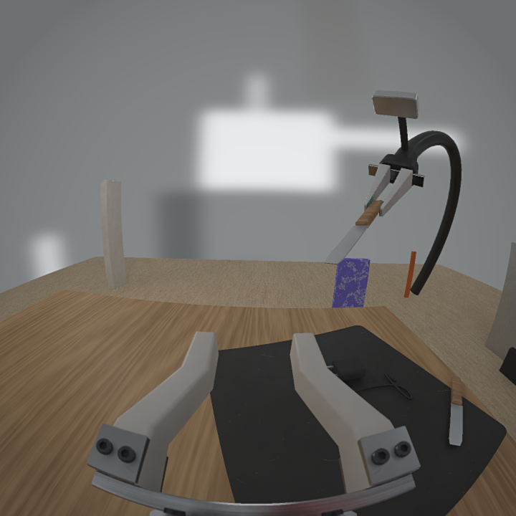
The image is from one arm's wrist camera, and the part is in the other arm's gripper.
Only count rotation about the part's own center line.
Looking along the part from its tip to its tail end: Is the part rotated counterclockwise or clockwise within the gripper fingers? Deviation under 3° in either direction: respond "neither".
counterclockwise
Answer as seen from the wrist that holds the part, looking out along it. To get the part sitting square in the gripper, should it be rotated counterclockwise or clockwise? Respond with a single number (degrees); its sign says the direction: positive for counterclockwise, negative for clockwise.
20
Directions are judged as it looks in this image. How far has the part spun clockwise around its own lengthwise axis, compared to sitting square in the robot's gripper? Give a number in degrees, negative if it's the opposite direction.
-20
